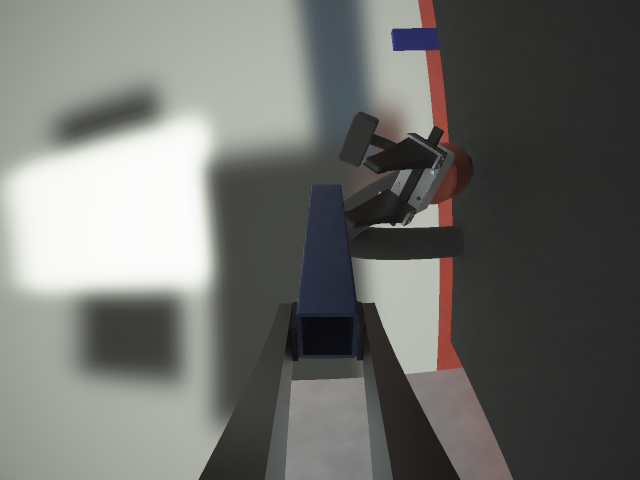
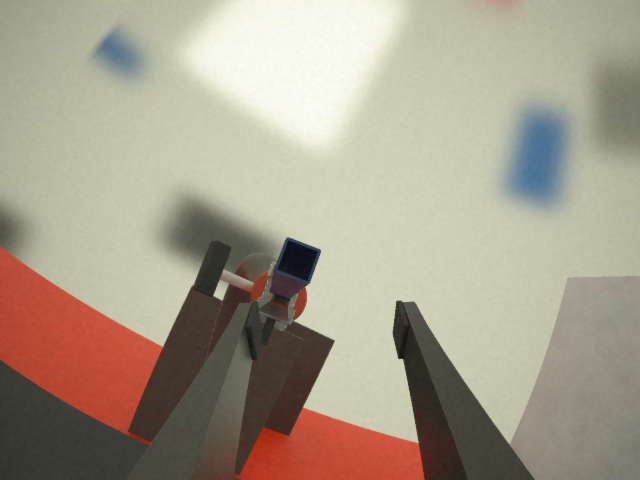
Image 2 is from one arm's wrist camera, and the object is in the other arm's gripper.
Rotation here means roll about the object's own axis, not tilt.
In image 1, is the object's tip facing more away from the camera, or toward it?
away
